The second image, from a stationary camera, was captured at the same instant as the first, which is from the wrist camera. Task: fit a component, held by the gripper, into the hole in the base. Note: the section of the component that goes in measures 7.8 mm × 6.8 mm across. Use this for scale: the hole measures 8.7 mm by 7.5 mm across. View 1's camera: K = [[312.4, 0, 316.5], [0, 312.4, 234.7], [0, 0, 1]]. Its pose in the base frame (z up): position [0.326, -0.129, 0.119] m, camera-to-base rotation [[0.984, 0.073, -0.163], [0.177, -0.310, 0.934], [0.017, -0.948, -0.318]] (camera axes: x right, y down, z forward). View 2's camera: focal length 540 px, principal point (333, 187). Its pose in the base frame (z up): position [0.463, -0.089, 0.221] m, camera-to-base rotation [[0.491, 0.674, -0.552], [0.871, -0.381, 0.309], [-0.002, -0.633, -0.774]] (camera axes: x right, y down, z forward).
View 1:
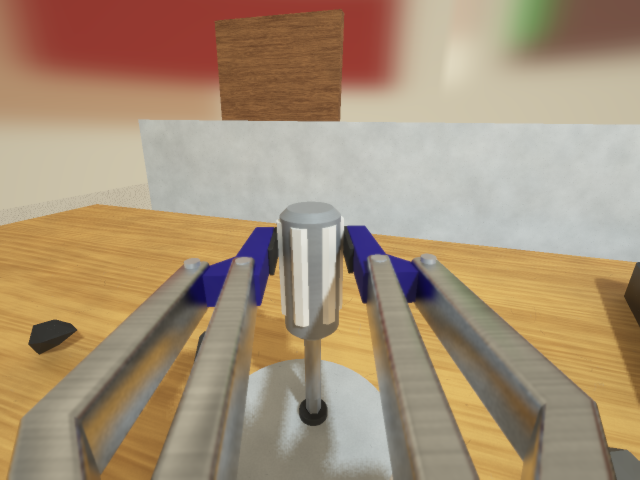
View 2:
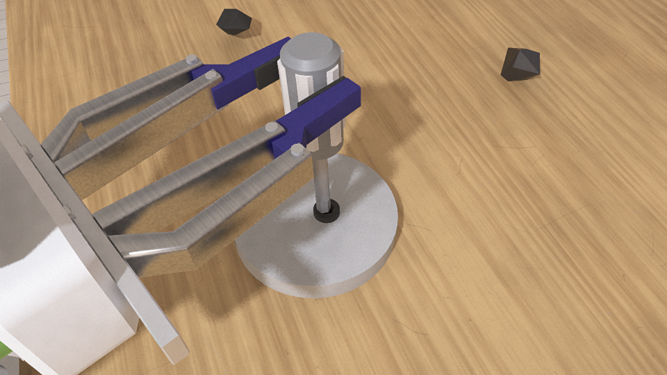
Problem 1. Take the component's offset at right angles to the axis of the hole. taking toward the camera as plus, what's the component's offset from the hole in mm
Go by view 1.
+2.0 mm
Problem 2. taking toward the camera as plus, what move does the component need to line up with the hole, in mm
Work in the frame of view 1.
-2.0 mm
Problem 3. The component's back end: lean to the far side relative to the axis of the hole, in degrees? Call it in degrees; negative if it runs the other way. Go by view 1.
-2
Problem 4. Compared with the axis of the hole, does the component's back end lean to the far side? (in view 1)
No
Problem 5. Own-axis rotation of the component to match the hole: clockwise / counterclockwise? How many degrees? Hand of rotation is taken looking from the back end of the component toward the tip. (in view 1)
0°
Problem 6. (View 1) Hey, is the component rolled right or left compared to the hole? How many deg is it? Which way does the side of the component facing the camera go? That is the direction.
0°
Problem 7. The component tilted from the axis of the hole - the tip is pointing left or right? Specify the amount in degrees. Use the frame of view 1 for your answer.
2° right
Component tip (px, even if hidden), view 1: (313, 408)
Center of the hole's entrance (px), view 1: (313, 407)
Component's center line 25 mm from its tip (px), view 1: (312, 370)
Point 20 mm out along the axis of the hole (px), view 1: (313, 377)
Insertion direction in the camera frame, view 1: [-0.02, 0.95, 0.32]
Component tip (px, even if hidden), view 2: (323, 208)
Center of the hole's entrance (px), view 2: (326, 208)
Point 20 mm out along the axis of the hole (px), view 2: (326, 185)
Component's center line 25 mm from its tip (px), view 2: (321, 179)
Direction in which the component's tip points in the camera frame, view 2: [0.04, 0.63, 0.77]
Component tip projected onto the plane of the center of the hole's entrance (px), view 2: (323, 210)
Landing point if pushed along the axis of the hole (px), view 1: (313, 411)
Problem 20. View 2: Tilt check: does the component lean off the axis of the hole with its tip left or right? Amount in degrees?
2° right
